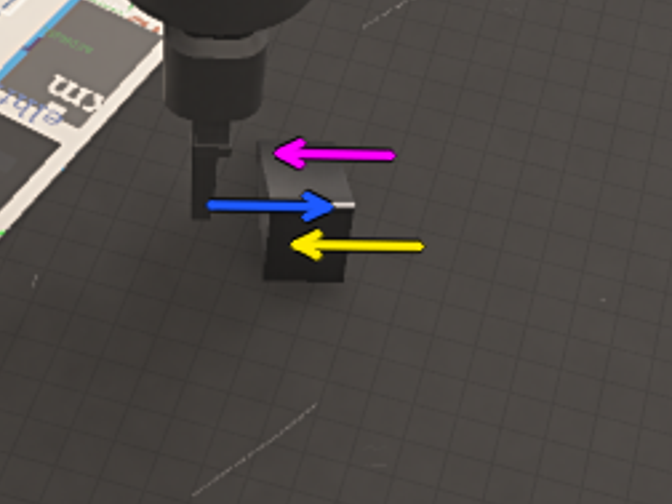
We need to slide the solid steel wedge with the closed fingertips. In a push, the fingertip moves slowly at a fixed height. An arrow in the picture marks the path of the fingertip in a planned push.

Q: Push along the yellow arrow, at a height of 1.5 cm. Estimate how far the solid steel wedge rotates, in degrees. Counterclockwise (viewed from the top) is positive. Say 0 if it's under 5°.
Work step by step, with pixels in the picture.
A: The push goes from (419, 246) to (296, 244).
In the picture, it goes mostly left.
The center of mass is at (303, 206).
The push's line passes below the center of mass.
Pushing left, below the center of mass, turns it clockwise.
Answer: -29
